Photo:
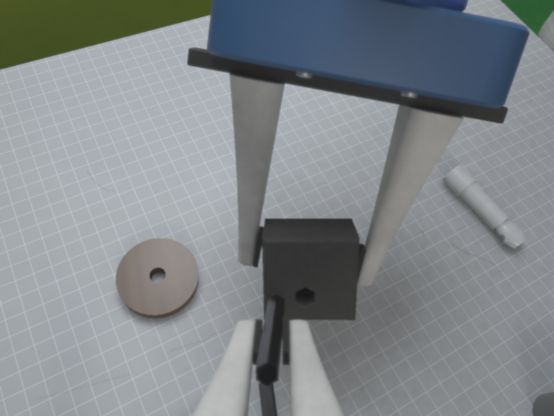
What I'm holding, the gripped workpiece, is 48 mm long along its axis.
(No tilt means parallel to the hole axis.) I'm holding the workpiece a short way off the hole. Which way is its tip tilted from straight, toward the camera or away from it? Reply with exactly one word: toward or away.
away

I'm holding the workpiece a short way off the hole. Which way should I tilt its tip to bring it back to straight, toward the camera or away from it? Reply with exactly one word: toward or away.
toward

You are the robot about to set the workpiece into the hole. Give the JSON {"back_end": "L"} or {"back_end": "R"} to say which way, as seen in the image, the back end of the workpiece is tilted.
{"back_end": "L"}

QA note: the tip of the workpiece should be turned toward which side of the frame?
Left

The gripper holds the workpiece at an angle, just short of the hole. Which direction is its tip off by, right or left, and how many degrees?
Right, 1.5 degrees

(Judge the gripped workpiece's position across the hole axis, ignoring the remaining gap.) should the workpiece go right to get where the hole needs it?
yes

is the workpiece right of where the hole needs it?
no
